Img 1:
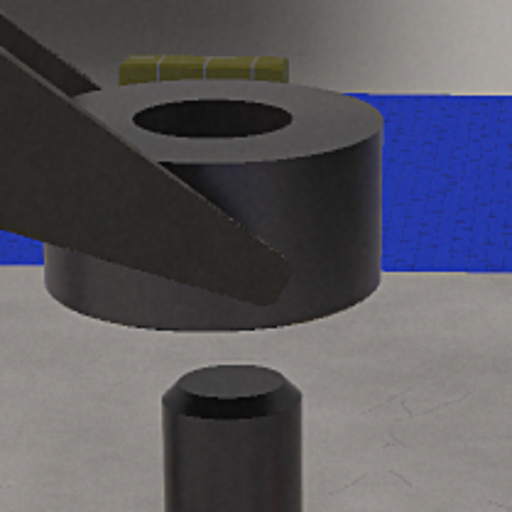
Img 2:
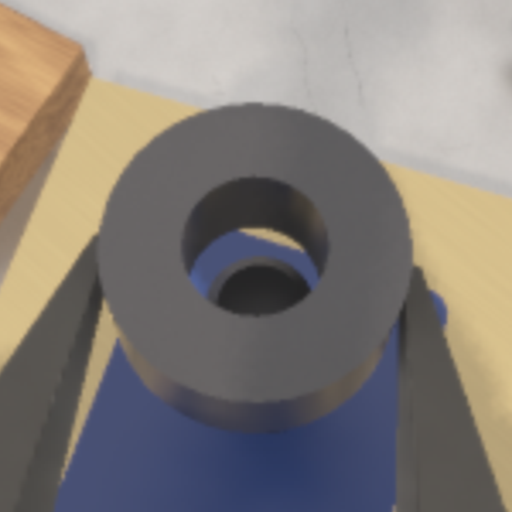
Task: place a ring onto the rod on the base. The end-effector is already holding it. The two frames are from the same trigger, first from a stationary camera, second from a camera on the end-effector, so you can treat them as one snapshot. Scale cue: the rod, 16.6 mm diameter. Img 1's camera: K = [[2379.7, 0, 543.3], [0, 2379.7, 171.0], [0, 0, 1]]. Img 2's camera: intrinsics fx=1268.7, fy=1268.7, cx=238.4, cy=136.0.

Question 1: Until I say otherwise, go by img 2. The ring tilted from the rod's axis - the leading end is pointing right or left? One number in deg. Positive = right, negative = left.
-2
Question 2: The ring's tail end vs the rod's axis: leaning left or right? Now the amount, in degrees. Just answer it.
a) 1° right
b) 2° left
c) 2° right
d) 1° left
c
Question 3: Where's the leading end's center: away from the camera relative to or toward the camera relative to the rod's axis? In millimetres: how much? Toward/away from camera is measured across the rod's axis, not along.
1.8 mm toward
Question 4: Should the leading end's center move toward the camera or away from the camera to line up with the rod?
Away
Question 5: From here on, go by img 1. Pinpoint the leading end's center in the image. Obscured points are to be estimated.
(214, 277)
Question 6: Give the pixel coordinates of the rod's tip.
(231, 380)
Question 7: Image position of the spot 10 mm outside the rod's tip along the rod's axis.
(230, 299)
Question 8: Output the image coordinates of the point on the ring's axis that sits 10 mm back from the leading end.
(213, 195)
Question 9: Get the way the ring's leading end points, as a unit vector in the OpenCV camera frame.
[-0.03, 0.96, 0.27]
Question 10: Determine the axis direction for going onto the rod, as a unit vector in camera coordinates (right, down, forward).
[-0.02, 0.97, 0.23]
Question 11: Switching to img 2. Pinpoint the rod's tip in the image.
(259, 305)
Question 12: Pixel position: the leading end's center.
(253, 290)
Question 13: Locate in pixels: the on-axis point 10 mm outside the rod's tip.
(257, 284)
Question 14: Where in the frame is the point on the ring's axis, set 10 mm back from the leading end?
(254, 268)
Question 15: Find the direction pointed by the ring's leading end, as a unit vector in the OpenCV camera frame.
[0.00, 0.41, 0.91]
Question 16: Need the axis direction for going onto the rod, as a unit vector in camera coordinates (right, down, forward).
[0.04, 0.41, 0.91]
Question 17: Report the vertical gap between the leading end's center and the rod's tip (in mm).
12.7
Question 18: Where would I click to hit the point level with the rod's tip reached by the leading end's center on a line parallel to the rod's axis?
(256, 317)
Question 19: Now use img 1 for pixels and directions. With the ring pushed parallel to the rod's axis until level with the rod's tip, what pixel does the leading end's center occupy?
(216, 381)
